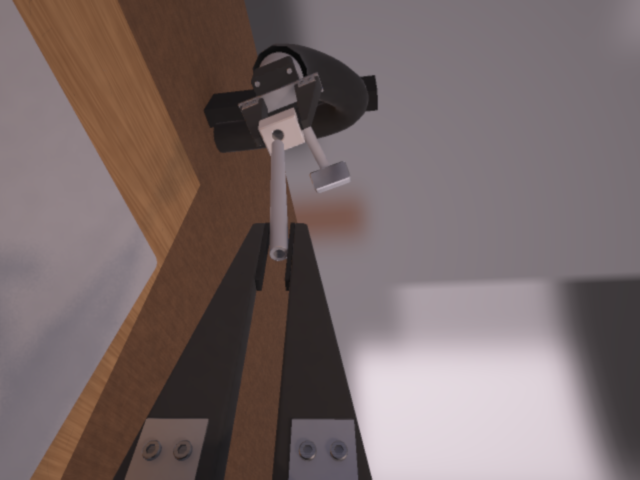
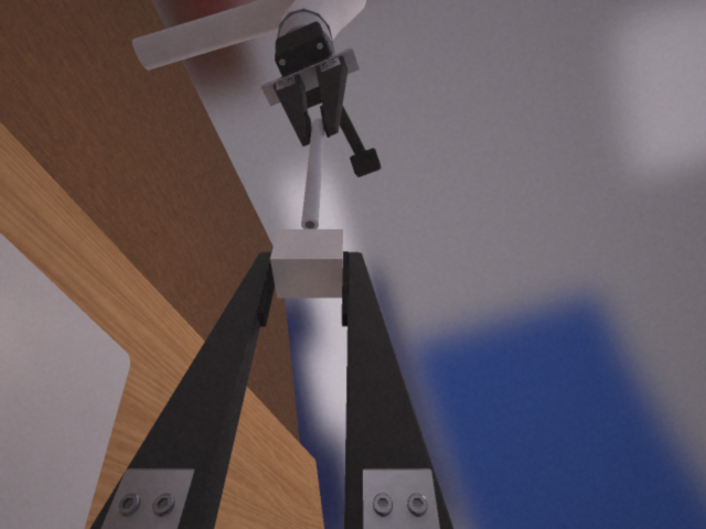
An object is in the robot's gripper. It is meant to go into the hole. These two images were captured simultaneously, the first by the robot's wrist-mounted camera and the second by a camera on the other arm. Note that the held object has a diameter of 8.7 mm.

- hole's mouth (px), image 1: (277, 135)
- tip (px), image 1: (277, 145)
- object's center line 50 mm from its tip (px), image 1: (278, 181)
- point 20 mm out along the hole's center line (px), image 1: (277, 145)
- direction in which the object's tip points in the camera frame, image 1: [-0.10, -0.63, 0.77]
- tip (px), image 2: (309, 224)
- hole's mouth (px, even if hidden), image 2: (306, 250)
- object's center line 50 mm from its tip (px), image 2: (314, 171)
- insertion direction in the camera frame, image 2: [0.00, 0.64, -0.77]
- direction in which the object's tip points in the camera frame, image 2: [0.02, 0.69, -0.72]
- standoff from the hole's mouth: 0.0207 m
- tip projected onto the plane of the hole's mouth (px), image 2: (306, 250)
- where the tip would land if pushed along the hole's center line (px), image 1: (277, 135)
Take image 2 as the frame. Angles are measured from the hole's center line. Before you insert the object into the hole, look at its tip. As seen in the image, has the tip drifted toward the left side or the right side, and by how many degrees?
The right side, 2 degrees
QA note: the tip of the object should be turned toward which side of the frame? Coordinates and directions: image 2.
Left
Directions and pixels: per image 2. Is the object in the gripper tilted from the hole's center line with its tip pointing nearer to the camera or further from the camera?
further
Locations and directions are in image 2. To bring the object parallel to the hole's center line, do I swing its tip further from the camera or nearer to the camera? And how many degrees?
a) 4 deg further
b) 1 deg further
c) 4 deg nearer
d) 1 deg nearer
c
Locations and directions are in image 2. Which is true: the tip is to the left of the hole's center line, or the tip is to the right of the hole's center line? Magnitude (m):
left, 0.0001 m
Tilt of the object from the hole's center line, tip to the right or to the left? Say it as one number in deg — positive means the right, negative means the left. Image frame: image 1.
0
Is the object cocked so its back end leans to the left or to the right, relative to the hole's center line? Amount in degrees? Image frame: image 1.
0 deg
